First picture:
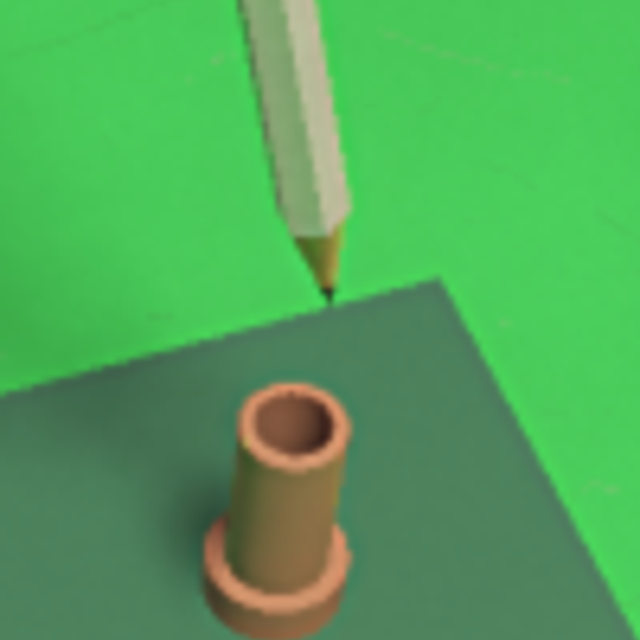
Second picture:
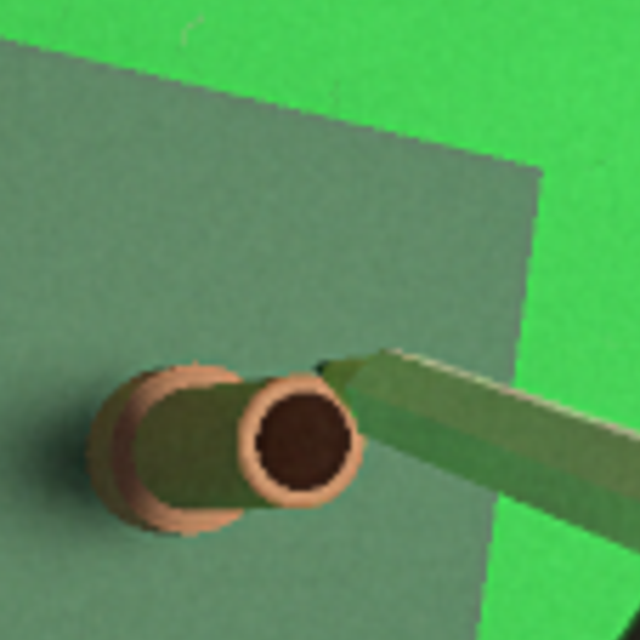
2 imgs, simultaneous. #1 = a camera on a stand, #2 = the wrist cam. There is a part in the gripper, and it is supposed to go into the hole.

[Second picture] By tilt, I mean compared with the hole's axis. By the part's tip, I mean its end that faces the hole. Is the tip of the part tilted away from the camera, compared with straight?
Yes
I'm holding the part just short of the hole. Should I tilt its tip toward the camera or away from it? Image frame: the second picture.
Toward the camera.
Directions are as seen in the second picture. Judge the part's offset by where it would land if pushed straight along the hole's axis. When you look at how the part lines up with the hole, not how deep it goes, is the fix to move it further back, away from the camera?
Yes
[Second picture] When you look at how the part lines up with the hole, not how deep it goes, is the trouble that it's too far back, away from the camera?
No
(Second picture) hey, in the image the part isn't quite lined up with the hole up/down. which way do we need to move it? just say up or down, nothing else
down
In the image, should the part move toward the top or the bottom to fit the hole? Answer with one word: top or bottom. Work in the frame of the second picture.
bottom
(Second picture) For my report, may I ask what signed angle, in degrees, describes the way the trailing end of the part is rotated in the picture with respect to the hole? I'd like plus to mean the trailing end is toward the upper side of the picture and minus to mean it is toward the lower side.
-11°
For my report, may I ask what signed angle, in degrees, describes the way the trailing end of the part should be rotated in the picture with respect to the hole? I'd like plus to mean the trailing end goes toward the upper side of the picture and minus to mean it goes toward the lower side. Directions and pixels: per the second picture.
+11°
